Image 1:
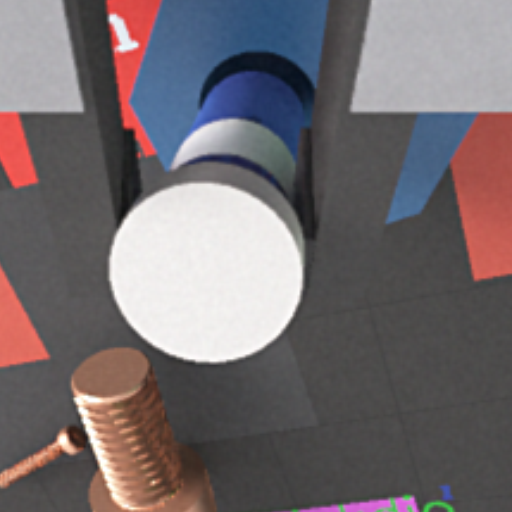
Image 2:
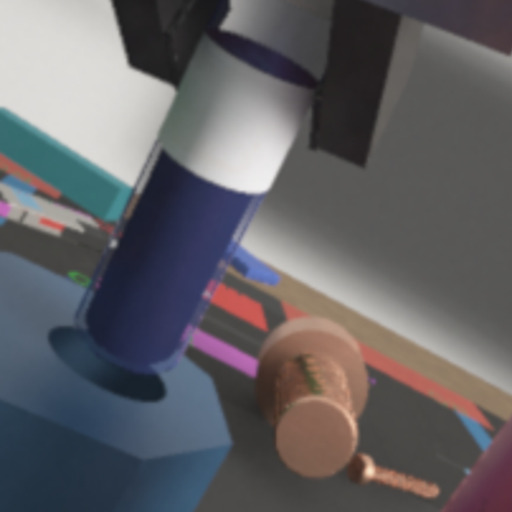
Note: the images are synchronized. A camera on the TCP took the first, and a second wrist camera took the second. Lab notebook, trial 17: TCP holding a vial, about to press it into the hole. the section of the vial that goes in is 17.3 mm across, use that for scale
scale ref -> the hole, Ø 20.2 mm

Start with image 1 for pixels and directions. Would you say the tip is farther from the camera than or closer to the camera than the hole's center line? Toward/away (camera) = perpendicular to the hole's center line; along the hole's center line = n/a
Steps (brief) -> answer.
Image 1: tip at (252, 123), hole at (258, 108)
Image 2: tip at (125, 340), hole at (108, 362)
Let g be the gap along the axis, d the offset away from image 1's camera, and s the offset to the right in image 1
s ≈ -0.4 mm
In image 1 it looks 2.6 mm out along the axis: 0.45 g + 0.89 d = 2.6
In image 2 it looks 4.1 mm out along the axis: 0.94 g + 0.32 d + 0.12 s = 4.1
Solving: g = 4.1 mm, d = 0.8 mm
Final answer: Farther
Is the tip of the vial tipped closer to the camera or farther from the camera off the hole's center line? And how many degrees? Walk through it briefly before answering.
If it were straight, the vial would be seen about 28° from end-on
It's seen about 15° from end-on
Its tail end leans 28 - 15 = 13° closer to the camera, so its tip points farther from the camera
Final answer: Farther, 13 deg
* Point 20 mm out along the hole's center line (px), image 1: (247, 167)
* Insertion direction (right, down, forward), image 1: [0.12, -0.64, 0.76]
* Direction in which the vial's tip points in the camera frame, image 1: [0.12, -0.45, 0.89]
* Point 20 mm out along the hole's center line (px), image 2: (172, 249)
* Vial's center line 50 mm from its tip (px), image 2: (269, 46)
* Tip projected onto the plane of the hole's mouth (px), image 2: (112, 363)
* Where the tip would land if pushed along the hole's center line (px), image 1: (255, 111)
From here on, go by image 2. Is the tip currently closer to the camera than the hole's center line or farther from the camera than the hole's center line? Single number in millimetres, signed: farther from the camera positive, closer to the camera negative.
0.6
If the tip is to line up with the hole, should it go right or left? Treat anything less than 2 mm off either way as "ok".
ok
